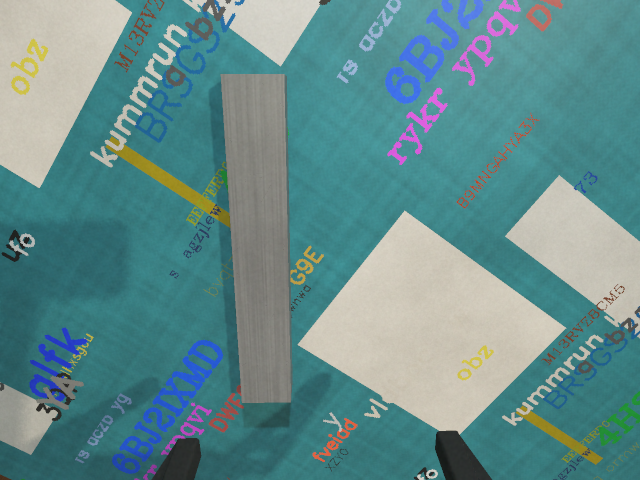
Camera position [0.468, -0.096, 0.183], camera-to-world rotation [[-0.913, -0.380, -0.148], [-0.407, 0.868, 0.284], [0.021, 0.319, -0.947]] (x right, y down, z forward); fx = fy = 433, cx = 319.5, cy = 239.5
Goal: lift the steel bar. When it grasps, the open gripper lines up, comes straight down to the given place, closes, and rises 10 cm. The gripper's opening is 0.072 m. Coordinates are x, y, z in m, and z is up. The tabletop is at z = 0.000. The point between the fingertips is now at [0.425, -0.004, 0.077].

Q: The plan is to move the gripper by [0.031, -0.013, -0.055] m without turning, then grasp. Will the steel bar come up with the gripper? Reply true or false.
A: false
